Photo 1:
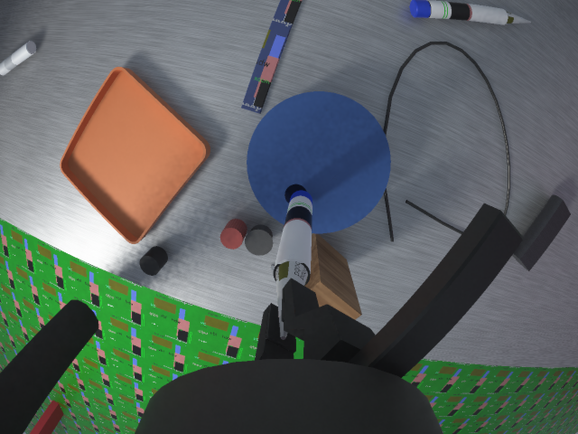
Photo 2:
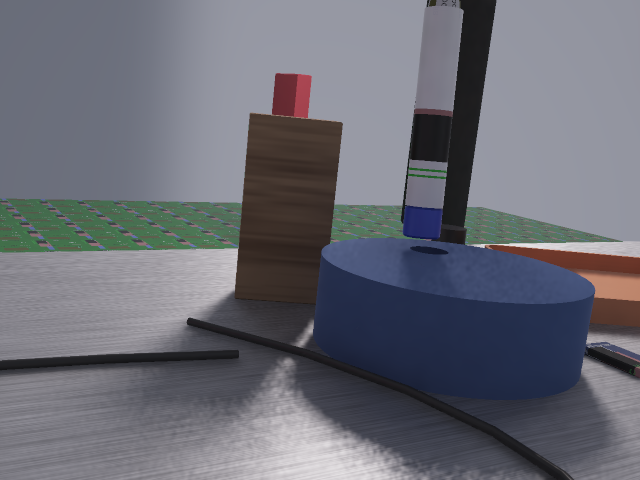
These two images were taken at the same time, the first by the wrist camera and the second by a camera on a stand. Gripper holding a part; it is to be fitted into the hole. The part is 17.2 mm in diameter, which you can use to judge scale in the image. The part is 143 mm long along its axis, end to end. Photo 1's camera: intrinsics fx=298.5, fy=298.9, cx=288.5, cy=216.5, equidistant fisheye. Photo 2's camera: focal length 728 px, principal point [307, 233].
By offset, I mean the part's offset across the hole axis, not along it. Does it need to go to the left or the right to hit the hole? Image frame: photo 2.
right
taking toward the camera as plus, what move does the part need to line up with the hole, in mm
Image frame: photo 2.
-2 mm
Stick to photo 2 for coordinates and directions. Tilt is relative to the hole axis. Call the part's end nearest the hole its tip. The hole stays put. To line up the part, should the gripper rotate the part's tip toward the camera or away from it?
Rotate the tip 4° away from the camera.
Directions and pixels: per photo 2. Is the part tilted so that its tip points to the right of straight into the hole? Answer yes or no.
yes
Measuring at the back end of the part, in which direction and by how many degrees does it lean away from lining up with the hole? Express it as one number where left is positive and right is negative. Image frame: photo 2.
+2°
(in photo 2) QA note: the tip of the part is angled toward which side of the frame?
Right
